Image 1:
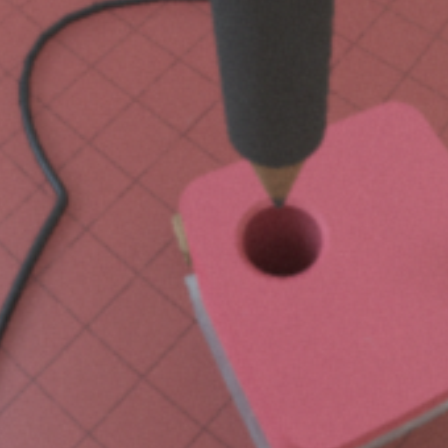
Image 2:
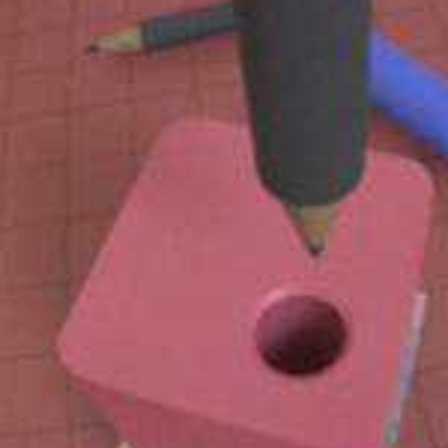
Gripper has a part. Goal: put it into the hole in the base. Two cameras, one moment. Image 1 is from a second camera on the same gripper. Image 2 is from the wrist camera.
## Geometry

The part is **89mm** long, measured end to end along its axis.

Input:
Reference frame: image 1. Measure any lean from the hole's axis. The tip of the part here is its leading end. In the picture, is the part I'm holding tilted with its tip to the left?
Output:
No
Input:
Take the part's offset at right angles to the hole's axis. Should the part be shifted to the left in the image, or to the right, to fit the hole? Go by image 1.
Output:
It should be shifted to the right.
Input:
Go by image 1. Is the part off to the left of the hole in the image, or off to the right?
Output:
It's off to the left.
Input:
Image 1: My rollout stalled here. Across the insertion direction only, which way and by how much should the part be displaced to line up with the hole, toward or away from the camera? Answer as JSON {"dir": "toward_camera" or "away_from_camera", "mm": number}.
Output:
{"dir": "away_from_camera", "mm": 4.0}
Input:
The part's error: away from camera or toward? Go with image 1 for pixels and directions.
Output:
Toward the camera.
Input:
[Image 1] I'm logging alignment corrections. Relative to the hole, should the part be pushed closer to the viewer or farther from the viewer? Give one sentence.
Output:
It should be pushed farther from the viewer.
